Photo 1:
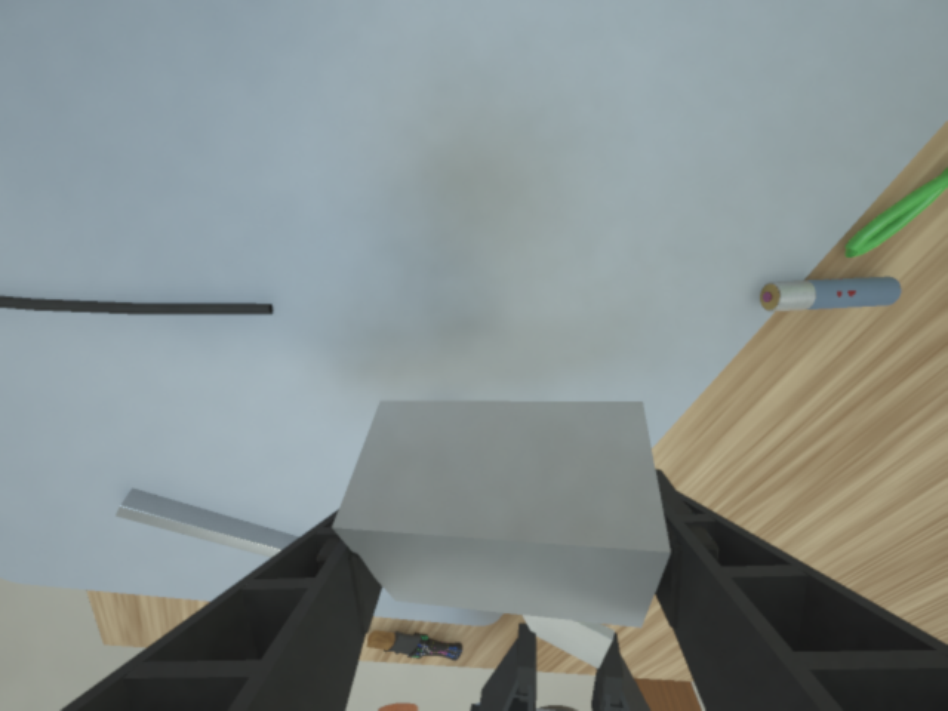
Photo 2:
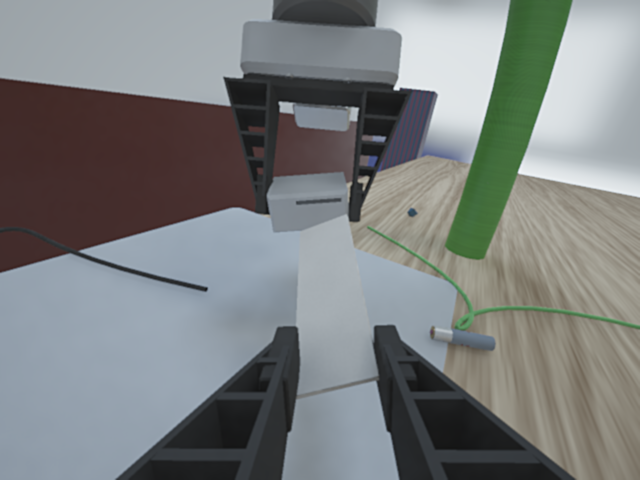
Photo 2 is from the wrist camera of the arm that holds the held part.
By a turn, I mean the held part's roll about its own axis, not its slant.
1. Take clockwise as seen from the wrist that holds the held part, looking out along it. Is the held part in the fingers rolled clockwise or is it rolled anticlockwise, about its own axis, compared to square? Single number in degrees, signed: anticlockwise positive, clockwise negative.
+20.2
